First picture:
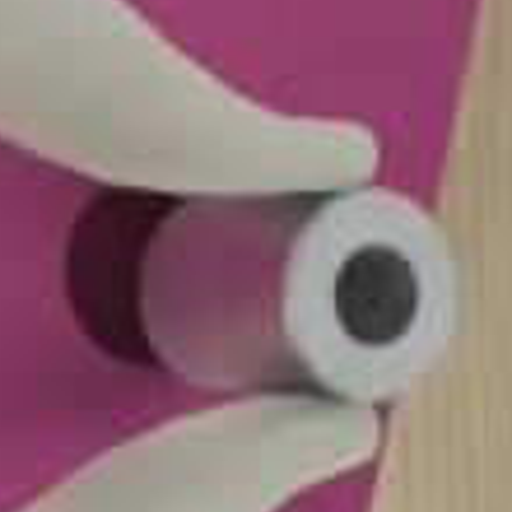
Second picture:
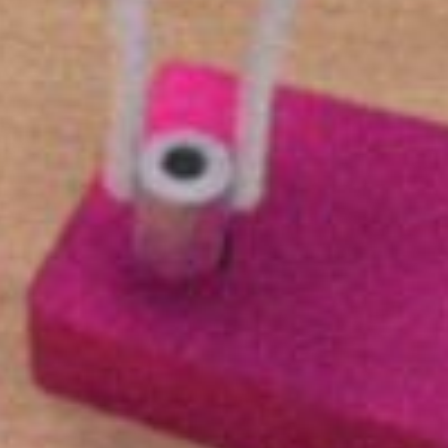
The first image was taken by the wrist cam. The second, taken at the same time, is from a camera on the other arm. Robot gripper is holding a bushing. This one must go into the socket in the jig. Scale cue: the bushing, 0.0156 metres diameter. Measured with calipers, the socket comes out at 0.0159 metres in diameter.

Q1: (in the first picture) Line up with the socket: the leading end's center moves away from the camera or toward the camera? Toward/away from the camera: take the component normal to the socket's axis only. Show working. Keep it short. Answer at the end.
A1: The first picture: leading end at (224, 290), socket at (157, 268)
The second picture: leading end at (178, 243), socket at (188, 242)
Let g be the gap along the axis, d the offset away from the first picture's camera, and s the offset downward in the first picture
s ≈ 1.4 mm
In the first picture it looks 5.4 mm out along the axis: 0.42 g + 0.91 d - 0.01 s = 5.4
In the second picture it looks -0.2 mm out along the axis: 0.68 g - 0.73 d + 0.09 s = -0.2
Solving: g = 4.0 mm, d = 4.1 mm
Answer: Toward
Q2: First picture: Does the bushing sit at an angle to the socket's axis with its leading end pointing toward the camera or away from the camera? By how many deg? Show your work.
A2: If it were straight, the bushing would be seen about 26° from end-on
It's seen about 31° from end-on
Its back end leans 31 - 26 = 5° away from the camera, so its leading end points toward the camera
Answer: Toward, 5°
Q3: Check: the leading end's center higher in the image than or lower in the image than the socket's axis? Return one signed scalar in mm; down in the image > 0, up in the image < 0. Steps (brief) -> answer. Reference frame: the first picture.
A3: Leading end at (224, 290), socket at (157, 268)
Gap along the axis ≈ 3.9 mm
Pushed straight in, it lands at (203, 288)
Its miss has a component of 16.9 px down in the image
Scale that way ≈ 12.43 px/mm
Offset = 16.9 / 12.43 = 1.4 mm
Answer: 1.4
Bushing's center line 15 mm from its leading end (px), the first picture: (330, 293)
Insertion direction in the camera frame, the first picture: [-0.56, 0.00, 0.83]
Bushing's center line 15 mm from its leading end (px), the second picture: (182, 187)
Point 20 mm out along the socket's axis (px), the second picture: (194, 161)
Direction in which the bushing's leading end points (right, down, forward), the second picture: [0.04, 0.62, 0.78]
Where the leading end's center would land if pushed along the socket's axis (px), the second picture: (177, 258)
